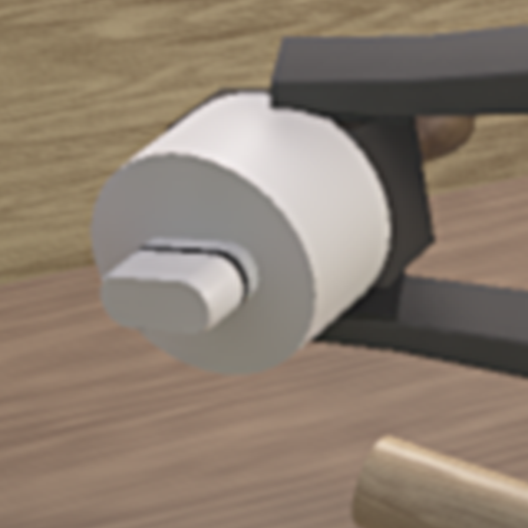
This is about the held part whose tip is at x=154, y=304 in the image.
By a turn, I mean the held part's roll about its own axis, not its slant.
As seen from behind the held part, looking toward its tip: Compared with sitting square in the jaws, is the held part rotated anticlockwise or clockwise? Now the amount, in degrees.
15 deg clockwise
